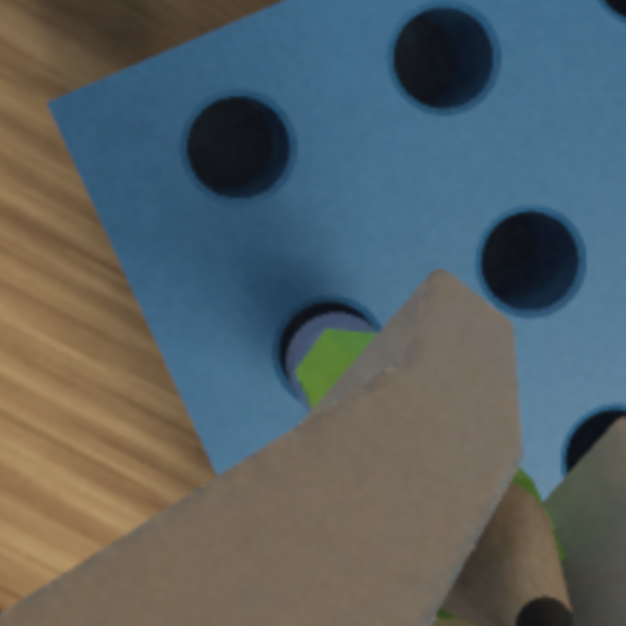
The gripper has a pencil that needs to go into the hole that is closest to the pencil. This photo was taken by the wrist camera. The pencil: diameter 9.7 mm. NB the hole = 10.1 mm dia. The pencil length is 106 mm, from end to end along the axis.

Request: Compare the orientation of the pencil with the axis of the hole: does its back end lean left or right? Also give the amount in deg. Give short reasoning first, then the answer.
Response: Leading end at (335, 361)
50 mm back along its center line: (404, 449)
If it were straight, that would be at (403, 447)
The difference has a component of 1.1 px right
At about 13.6 px/mm, that's 1.1 / 13.6 = 0.1 mm
Its back end leans asin(0.1 / 50) = 0° that way
Answer: 0°
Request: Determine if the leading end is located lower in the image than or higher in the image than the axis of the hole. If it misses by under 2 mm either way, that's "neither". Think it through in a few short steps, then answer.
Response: Leading end at (335, 361), hole at (329, 352)
Gap along the axis ≈ 6.4 mm
Pushed straight in, it lands at (328, 353)
Its miss has a component of 0.8 px down in the image
Scale that way ≈ 9.95 px/mm
Offset = 0.8 / 9.95 = 0.1 mm
Answer: neither
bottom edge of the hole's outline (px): (330, 402)
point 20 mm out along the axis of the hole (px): (351, 379)
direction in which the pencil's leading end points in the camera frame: [-0.16, -0.09, 0.98]
